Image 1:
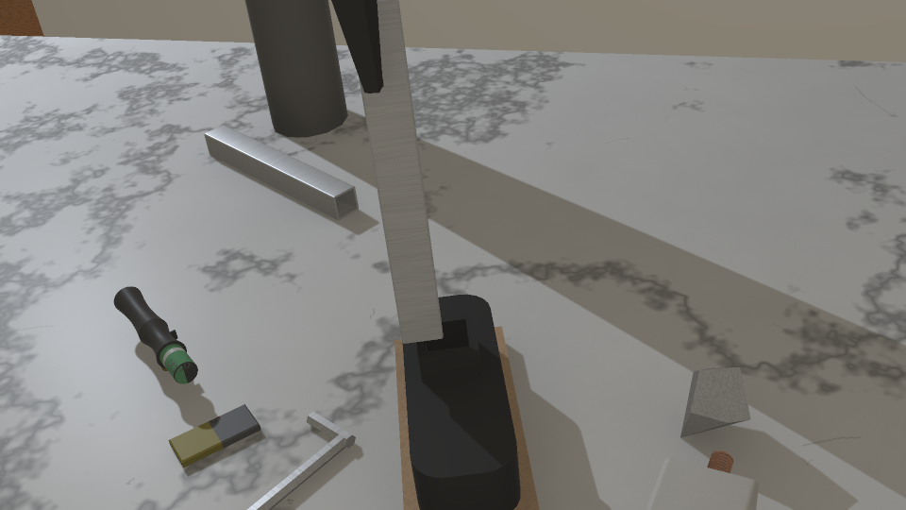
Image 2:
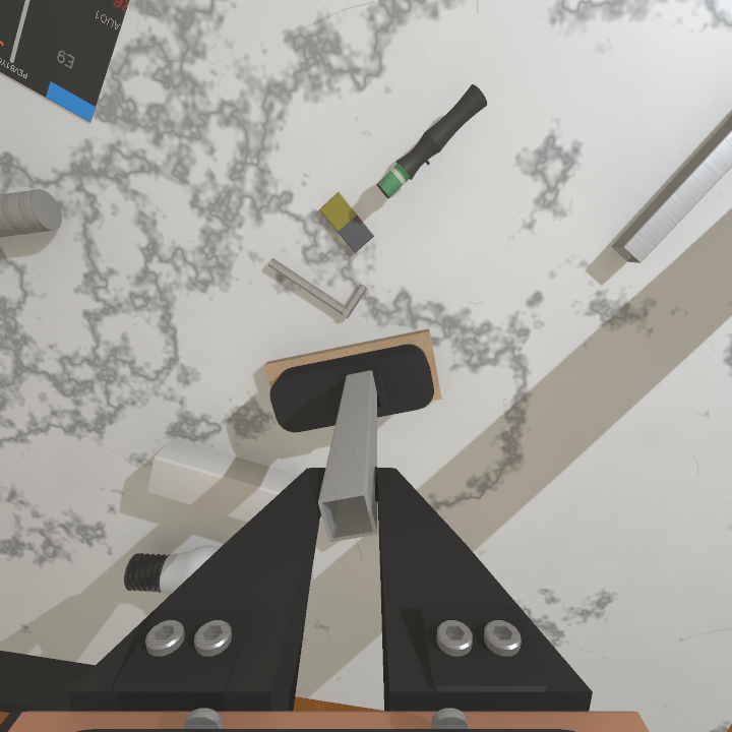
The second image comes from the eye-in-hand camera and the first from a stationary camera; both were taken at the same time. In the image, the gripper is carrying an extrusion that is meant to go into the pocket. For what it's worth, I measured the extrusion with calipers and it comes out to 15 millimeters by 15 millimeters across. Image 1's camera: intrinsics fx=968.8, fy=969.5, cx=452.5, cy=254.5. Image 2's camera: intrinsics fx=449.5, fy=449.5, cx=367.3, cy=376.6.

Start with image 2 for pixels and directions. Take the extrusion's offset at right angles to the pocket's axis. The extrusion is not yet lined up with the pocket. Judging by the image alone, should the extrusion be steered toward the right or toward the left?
Toward the right
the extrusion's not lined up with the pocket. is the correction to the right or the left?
to the right
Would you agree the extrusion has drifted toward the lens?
Yes
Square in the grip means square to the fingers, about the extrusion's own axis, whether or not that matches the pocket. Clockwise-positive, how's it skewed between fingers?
-12°
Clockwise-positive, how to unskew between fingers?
+12°
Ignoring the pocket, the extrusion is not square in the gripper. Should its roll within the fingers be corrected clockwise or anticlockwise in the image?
Clockwise
